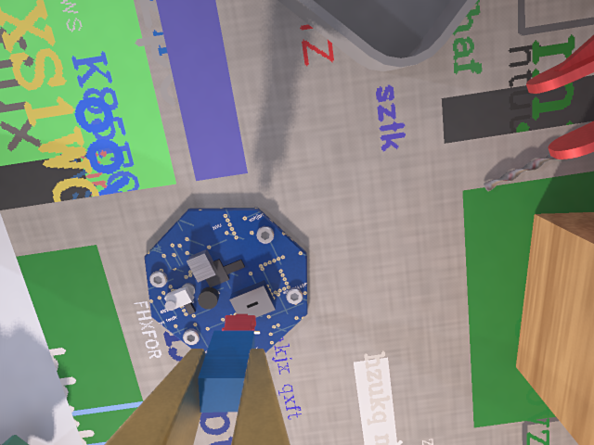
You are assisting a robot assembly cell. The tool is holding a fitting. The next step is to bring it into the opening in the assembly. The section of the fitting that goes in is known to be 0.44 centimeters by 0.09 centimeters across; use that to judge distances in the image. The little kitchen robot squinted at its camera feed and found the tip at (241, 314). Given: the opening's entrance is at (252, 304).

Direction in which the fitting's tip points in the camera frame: [-0.02, -0.29, 0.96]
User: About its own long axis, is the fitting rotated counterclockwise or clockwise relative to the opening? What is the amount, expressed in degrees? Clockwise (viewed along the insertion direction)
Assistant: Clockwise, 23.8°
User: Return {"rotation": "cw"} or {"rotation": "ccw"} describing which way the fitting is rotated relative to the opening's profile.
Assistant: {"rotation": "cw"}
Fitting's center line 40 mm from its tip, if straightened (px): (225, 381)
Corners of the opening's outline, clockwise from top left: (246, 305), (257, 301), (258, 304), (247, 308)
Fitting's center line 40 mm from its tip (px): (226, 382)
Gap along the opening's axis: 11.3 mm
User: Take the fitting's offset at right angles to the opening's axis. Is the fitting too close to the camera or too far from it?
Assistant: Too close
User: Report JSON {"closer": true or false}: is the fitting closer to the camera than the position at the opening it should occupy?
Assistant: {"closer": true}
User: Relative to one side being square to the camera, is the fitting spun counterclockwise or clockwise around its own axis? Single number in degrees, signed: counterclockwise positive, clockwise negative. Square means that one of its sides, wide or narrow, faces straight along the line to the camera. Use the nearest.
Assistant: 13.3
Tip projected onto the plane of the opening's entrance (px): (245, 301)
